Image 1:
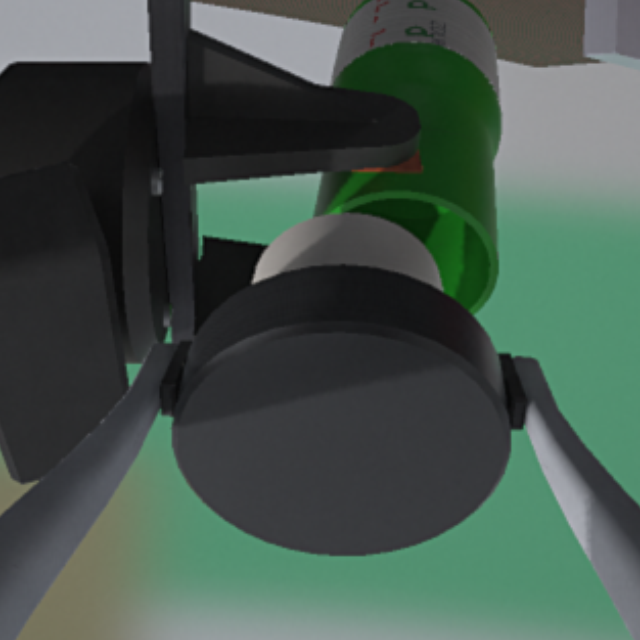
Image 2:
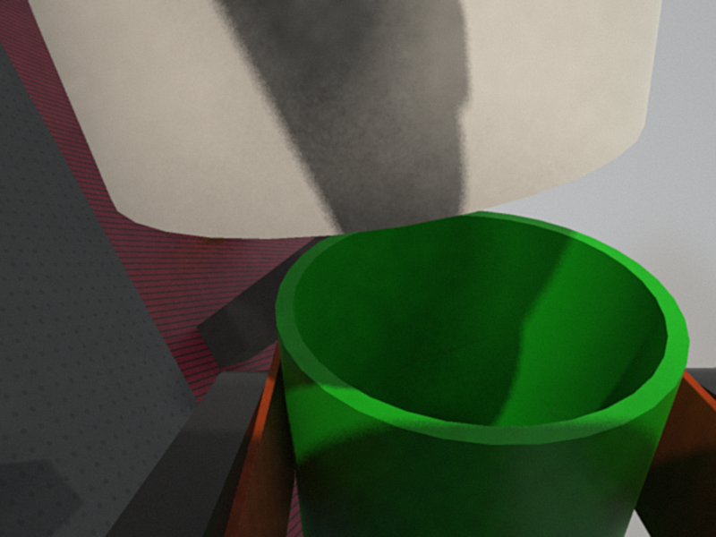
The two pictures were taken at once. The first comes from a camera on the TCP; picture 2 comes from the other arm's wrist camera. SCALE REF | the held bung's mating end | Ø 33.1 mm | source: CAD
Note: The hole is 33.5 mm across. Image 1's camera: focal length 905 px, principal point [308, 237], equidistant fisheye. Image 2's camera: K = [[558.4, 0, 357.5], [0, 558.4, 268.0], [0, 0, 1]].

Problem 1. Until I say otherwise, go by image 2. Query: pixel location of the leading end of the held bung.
[367, 132]
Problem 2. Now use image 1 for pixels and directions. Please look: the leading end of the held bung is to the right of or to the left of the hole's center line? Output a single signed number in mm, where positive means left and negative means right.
9
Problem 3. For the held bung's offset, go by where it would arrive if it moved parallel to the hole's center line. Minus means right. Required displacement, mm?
-9 mm
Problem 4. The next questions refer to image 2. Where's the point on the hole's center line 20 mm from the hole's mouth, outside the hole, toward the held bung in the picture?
[491, 72]
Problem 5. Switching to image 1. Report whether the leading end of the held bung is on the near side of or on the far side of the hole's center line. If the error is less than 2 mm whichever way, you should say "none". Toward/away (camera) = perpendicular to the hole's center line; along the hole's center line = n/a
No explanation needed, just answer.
Near side
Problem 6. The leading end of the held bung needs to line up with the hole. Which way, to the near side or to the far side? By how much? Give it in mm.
10 mm to the far side
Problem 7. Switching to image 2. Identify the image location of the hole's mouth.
[470, 292]
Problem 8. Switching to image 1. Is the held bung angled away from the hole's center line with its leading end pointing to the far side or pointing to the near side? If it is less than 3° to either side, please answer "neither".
Far side
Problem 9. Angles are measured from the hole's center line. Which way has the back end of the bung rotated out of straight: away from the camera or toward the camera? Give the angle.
Toward the camera, 7°
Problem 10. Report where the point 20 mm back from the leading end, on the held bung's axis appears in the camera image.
[344, 373]
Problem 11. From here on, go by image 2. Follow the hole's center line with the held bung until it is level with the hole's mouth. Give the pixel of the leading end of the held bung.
[371, 357]
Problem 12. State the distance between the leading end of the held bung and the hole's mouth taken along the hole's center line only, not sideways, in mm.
18
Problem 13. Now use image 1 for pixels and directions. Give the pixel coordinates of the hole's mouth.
[401, 268]
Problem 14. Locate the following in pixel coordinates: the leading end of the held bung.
[347, 293]
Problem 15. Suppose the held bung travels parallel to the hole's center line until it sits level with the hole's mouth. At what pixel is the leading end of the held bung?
[357, 224]
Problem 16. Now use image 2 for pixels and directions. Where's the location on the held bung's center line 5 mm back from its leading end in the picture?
[356, 49]
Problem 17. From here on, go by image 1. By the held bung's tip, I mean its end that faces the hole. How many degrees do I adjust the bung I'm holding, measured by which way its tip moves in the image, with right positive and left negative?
4°
